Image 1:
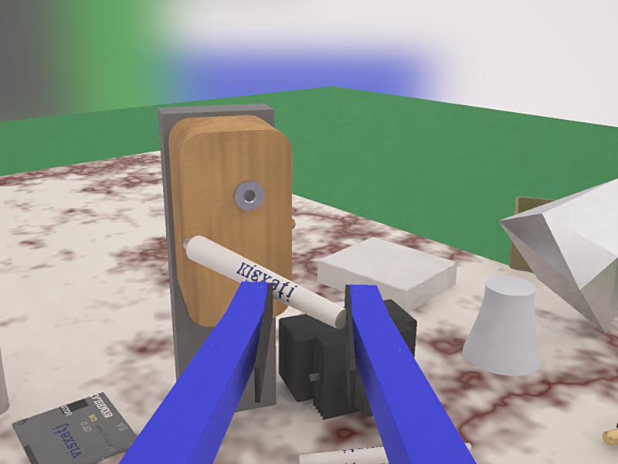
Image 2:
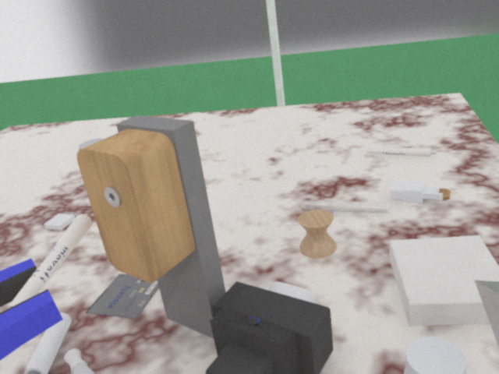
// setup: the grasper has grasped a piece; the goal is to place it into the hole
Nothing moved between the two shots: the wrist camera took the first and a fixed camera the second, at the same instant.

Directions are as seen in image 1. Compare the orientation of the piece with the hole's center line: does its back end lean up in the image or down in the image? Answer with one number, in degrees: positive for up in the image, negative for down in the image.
-3
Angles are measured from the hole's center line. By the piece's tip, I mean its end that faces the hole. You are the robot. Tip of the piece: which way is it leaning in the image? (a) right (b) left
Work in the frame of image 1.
b
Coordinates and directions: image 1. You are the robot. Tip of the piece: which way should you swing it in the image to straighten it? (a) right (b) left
a
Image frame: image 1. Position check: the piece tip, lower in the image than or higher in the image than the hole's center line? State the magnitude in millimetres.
13 mm lower
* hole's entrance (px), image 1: (249, 196)
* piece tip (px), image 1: (187, 243)
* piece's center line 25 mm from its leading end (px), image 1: (238, 268)
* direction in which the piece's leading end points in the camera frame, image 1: [-0.73, -0.29, 0.63]
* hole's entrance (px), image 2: (111, 197)
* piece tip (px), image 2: (88, 216)
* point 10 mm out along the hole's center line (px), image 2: (94, 206)
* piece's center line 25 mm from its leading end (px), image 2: (65, 246)
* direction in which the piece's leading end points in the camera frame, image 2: [0.12, -0.48, 0.87]
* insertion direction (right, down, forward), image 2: [0.57, -0.42, 0.71]
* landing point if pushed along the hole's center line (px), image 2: (91, 214)
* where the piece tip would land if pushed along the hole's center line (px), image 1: (186, 241)
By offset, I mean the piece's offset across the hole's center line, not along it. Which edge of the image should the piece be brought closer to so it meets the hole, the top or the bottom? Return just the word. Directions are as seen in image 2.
top
